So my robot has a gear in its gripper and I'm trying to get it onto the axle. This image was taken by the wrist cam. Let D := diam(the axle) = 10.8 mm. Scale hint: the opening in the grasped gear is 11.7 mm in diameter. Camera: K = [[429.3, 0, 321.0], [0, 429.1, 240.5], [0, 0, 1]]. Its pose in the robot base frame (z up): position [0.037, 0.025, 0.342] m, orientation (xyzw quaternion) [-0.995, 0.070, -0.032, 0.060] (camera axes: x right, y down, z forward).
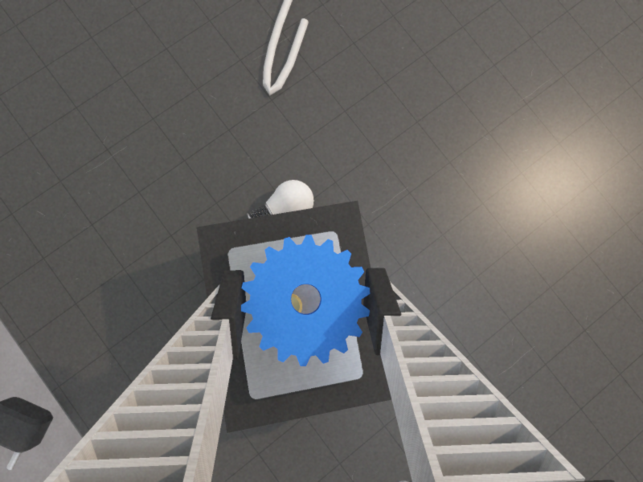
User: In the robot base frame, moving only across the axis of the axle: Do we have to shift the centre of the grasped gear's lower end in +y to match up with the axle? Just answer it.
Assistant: no

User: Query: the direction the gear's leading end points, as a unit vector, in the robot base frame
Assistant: [0.01, 0.00, -1.00]

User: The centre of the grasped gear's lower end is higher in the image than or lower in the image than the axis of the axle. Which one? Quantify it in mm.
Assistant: 3.3 mm higher

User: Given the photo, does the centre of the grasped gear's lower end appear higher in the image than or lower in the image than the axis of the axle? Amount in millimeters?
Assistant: 3.3 mm higher

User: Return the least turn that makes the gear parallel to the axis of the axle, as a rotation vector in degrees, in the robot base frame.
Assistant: [0, 0, 0]

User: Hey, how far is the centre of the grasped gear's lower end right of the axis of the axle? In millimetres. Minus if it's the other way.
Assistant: 6.6

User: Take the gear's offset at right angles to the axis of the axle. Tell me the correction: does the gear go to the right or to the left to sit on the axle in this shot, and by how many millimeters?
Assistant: To the left, 6.6 millimeters

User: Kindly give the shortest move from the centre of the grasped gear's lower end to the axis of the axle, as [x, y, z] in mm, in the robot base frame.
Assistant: [-7.0, -2.3, 0.0]

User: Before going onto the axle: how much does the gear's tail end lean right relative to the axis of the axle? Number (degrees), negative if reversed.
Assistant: 0
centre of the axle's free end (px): (289, 306)
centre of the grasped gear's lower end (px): (305, 299)
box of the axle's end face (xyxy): [279, 296, 299, 316]
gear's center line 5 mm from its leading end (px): (305, 299)
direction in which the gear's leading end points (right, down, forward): [-0.05, 0.12, 0.99]
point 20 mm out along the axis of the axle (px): (288, 308)
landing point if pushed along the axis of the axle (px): (305, 298)
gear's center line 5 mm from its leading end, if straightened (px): (305, 299)
